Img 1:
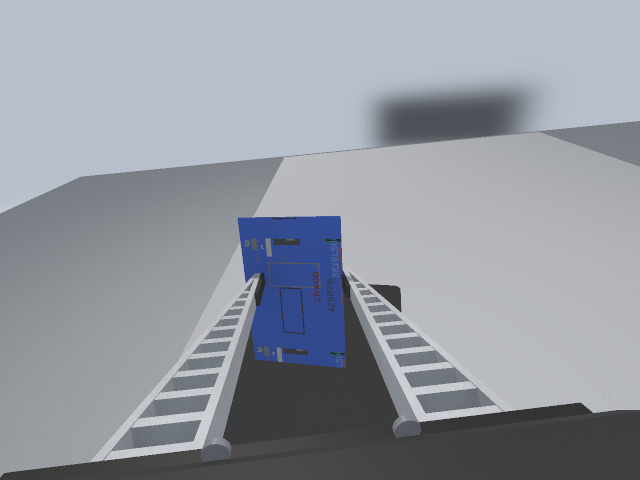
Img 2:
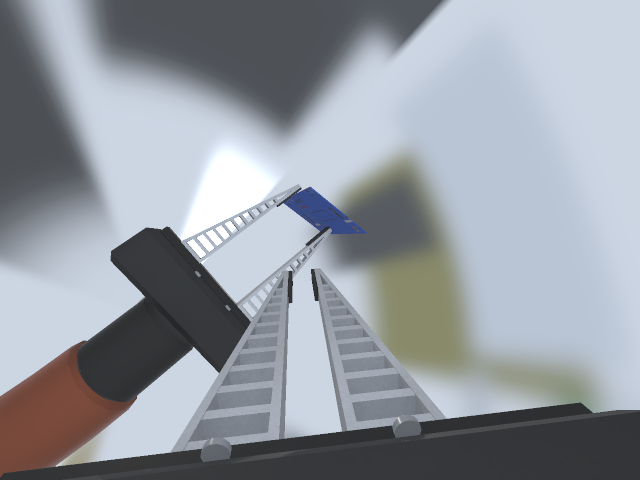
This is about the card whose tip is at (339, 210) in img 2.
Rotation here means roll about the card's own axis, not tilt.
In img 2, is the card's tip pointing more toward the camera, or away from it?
toward

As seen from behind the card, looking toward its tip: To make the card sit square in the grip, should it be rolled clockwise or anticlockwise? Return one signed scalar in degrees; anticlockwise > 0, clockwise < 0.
16.6

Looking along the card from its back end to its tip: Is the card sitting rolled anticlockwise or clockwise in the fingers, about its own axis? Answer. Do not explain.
clockwise
